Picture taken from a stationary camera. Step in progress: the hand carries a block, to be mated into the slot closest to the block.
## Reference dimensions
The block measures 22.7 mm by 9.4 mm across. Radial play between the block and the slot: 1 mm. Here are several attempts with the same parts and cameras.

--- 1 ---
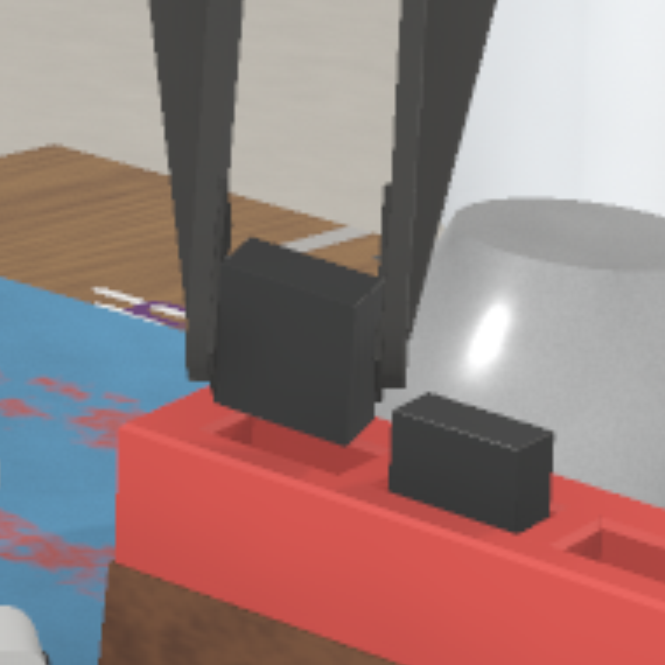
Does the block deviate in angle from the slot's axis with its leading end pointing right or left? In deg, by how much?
1 degree left

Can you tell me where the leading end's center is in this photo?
(293, 411)

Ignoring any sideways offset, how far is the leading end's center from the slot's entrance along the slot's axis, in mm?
4.8 mm

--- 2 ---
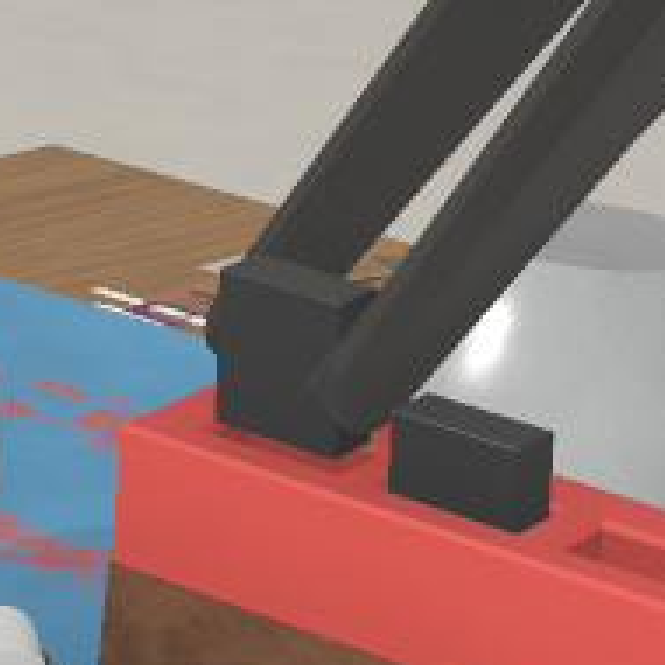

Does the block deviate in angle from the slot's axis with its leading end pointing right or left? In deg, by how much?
0 degrees

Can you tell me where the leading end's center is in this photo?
(293, 431)

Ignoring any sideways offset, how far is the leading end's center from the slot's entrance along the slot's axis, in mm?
1.3 mm

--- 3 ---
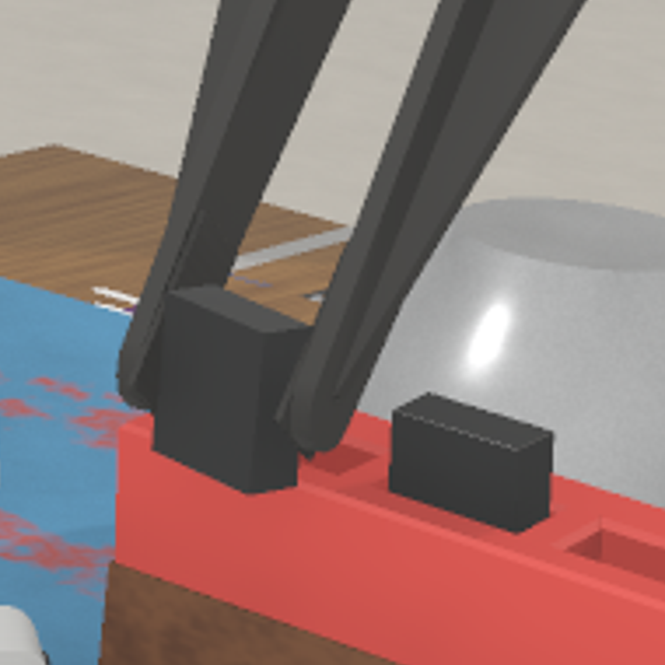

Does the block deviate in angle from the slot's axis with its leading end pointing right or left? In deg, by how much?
4 degrees left

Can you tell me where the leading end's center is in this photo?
(223, 468)

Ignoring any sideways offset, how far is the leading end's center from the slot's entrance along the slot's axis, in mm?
0.9 mm

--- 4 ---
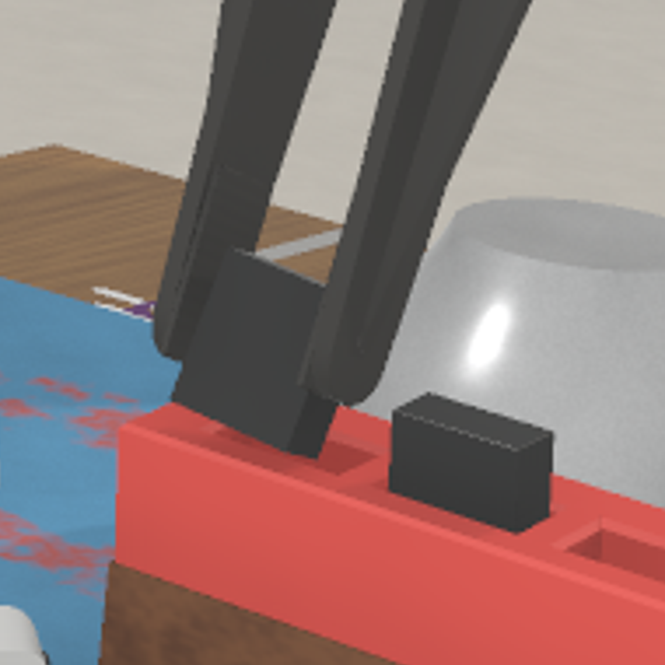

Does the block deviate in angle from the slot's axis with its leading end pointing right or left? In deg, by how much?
19 degrees left

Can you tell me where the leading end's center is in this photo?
(242, 430)

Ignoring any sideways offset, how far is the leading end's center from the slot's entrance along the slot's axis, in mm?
3.1 mm

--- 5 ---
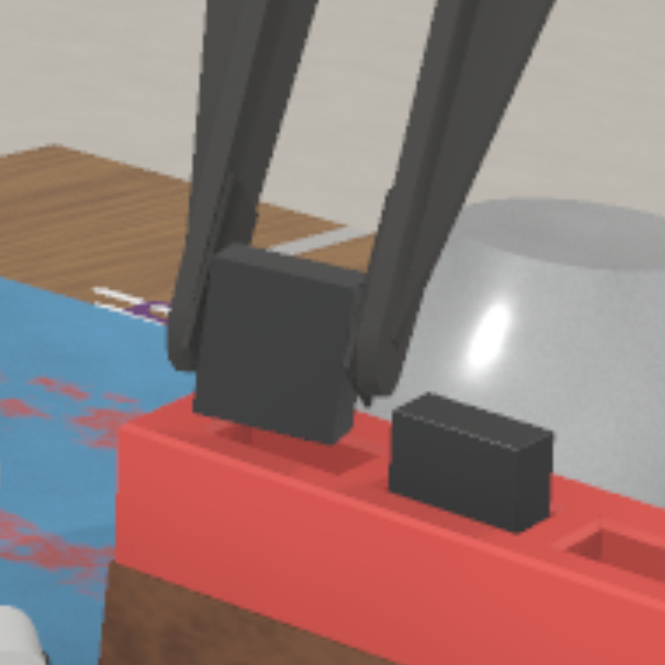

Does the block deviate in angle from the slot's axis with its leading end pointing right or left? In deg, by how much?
5 degrees left

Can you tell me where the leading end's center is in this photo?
(271, 421)

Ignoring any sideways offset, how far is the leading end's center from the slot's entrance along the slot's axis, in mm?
3.3 mm

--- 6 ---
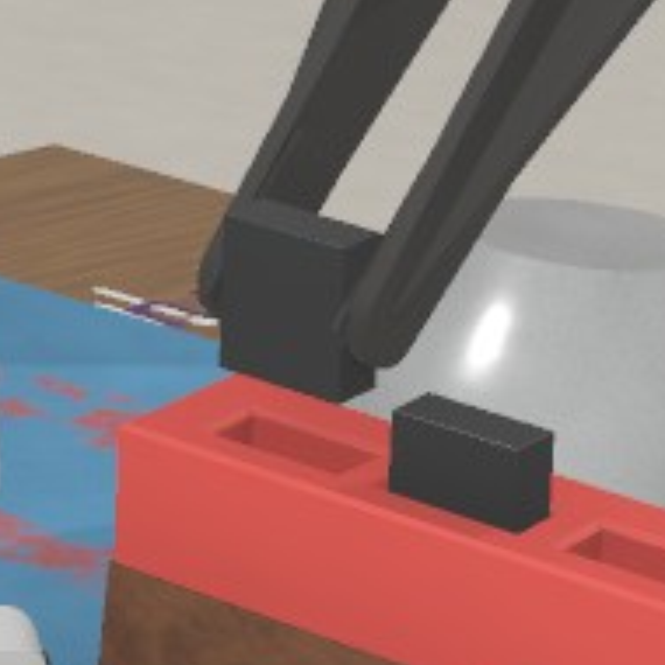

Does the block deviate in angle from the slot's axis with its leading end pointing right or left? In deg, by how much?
0 degrees

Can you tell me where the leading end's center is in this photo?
(297, 377)

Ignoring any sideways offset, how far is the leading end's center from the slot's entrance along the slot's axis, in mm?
10.1 mm

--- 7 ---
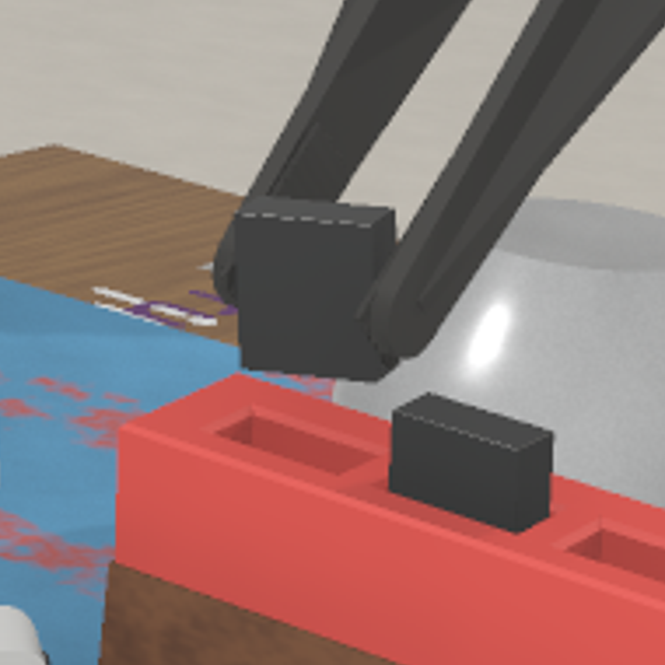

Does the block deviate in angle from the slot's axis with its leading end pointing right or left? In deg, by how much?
4 degrees right

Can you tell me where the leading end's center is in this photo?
(320, 367)

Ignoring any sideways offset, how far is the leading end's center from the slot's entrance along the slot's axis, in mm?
10.0 mm

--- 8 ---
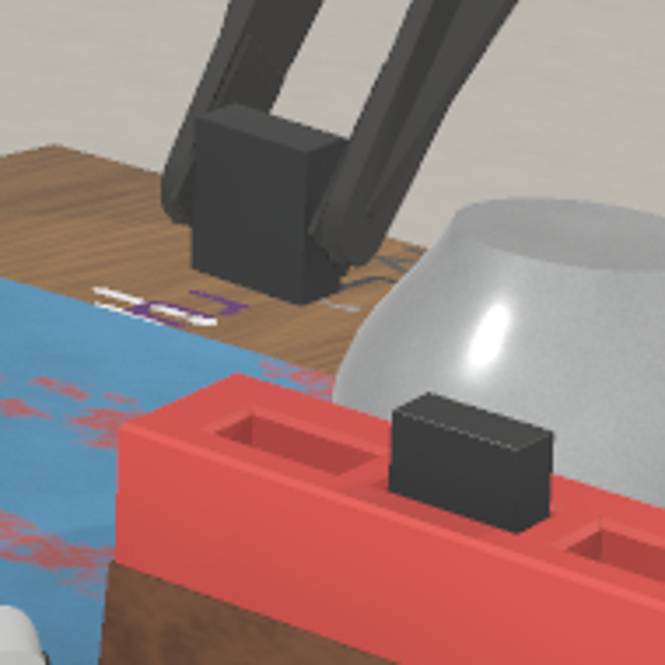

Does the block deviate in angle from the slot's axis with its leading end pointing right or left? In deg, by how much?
0 degrees

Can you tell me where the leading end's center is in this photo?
(265, 280)

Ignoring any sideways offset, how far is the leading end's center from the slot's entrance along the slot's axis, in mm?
20.0 mm
